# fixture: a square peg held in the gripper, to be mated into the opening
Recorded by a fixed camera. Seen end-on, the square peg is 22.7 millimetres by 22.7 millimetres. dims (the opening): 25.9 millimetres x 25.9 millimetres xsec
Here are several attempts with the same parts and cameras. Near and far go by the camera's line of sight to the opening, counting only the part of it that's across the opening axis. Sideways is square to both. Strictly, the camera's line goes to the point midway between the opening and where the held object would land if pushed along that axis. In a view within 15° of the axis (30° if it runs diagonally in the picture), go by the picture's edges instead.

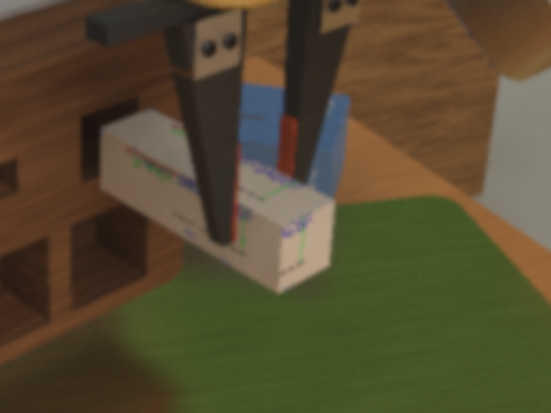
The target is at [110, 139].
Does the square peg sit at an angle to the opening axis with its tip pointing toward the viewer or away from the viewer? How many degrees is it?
0°
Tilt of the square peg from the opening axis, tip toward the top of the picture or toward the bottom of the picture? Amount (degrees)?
0°
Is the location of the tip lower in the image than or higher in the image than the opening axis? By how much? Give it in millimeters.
0.0 mm
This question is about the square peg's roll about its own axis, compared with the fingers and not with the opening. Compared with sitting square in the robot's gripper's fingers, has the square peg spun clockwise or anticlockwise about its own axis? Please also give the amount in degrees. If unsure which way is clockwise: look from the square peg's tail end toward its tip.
0°
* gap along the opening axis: 8.3 mm

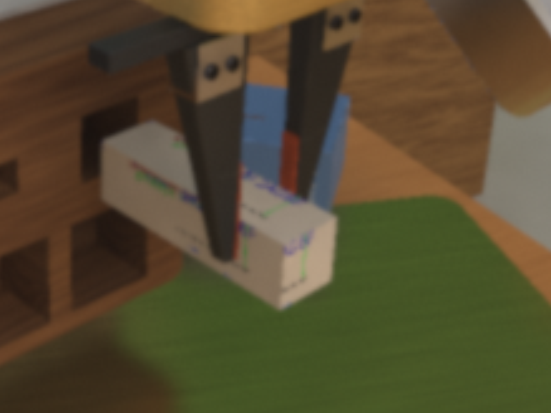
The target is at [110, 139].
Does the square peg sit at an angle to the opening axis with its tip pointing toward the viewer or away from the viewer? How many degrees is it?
toward, 1°
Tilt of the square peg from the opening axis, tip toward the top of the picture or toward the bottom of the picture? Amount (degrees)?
up, 1°
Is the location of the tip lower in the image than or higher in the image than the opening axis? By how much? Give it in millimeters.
lower, 3.1 mm
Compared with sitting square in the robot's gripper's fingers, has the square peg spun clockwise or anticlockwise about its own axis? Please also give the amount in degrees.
0°
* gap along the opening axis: 9.6 mm

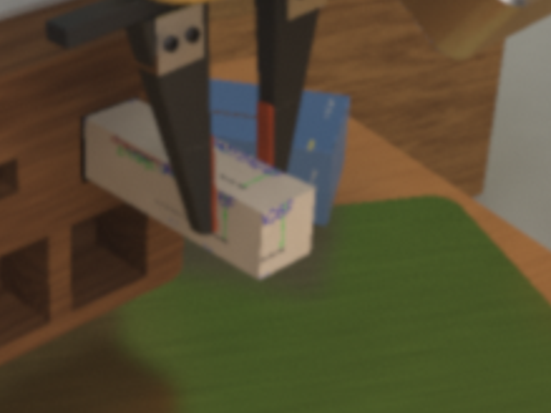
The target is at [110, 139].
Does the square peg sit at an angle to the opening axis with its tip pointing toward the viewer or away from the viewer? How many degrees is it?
0°
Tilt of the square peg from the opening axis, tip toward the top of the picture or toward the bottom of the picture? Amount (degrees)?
0°
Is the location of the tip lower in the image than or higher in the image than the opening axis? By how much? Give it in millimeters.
higher, 0.7 mm
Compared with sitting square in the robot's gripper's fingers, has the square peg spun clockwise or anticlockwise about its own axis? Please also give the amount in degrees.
clockwise, 3°
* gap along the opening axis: 0.6 mm

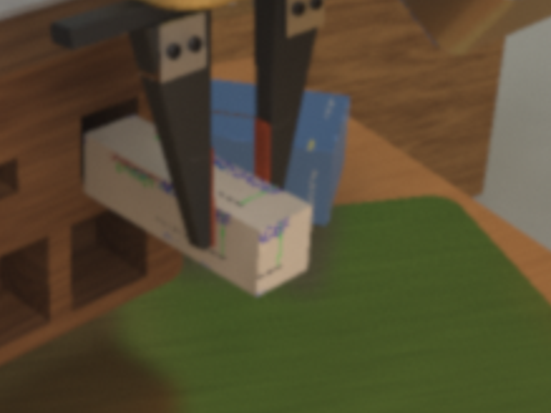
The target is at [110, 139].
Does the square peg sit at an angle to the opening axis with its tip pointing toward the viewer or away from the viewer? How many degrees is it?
0°
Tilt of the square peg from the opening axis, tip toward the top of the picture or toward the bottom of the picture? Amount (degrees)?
0°
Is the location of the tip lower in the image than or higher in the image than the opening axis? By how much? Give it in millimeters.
lower, 4.3 mm
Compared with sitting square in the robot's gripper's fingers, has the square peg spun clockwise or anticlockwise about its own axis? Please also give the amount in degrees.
0°
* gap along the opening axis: 0.2 mm

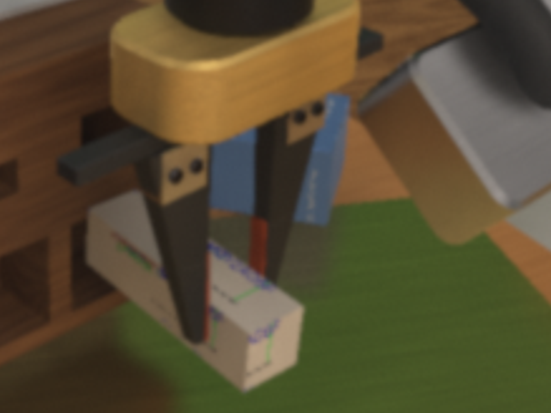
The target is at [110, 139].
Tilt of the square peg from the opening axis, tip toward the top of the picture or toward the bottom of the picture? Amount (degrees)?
up, 5°
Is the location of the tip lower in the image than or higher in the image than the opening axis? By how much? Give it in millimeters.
lower, 25.3 mm
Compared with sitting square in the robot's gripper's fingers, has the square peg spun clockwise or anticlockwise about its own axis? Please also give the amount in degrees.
clockwise, 1°
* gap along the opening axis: 2.0 mm

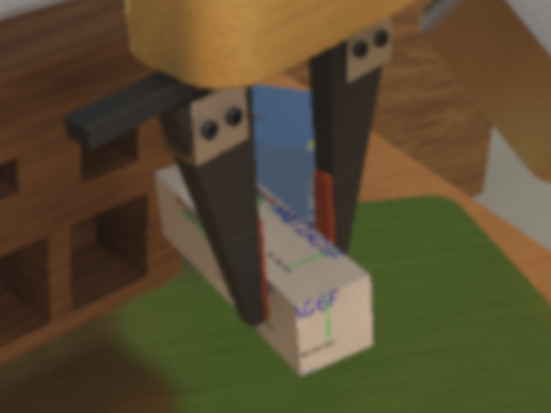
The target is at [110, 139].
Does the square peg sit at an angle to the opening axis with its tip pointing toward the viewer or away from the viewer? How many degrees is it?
away, 13°
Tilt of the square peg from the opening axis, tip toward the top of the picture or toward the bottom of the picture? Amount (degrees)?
up, 9°
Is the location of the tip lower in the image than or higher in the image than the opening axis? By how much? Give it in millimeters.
lower, 2.3 mm
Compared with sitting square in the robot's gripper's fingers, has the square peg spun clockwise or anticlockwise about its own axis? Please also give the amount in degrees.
0°
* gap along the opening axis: 44.1 mm
